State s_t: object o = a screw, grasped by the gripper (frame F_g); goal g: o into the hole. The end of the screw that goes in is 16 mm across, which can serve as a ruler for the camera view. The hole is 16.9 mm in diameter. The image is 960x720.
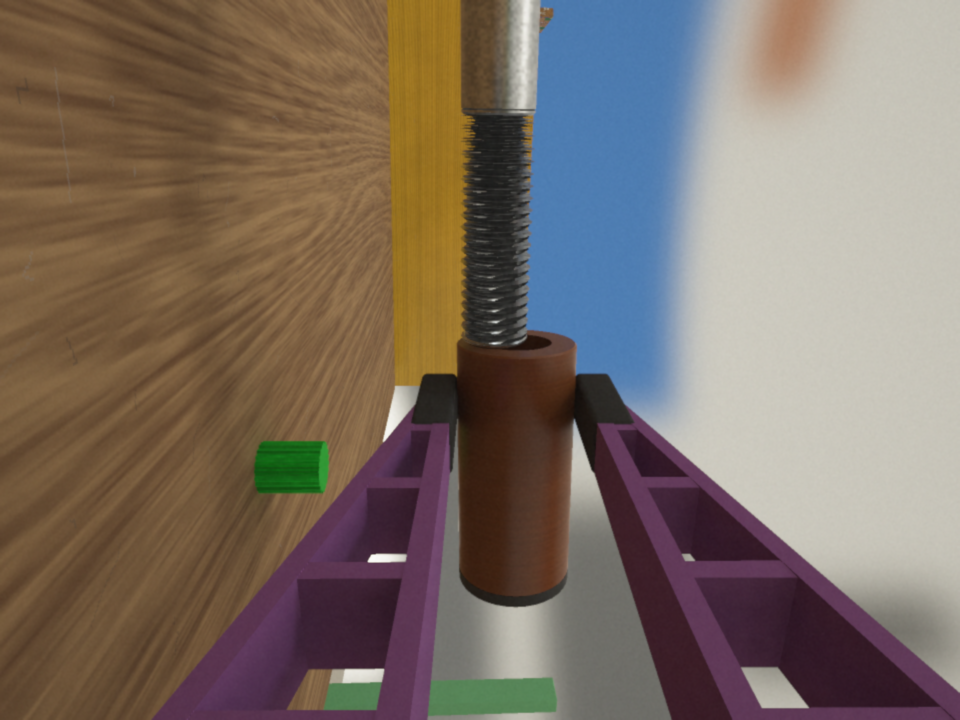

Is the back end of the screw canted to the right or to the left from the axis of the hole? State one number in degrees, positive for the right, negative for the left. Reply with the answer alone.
0.9
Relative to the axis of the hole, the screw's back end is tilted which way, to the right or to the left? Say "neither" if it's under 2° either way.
neither
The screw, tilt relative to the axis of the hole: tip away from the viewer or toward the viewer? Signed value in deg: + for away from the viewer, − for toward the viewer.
7.3
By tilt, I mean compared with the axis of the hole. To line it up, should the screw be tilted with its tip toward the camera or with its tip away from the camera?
Tilt it 7.3° with its tip toward the camera.
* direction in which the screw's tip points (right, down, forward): [-0.01, 0.92, 0.39]
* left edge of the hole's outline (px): (481, 341)
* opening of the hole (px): (516, 341)
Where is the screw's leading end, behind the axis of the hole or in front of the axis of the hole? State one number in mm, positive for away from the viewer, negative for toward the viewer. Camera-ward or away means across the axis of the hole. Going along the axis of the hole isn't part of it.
-0.7
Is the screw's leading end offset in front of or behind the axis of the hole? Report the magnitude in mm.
0.7 mm in front
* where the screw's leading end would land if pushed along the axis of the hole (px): (494, 342)
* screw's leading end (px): (494, 338)
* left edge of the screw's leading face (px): (463, 337)
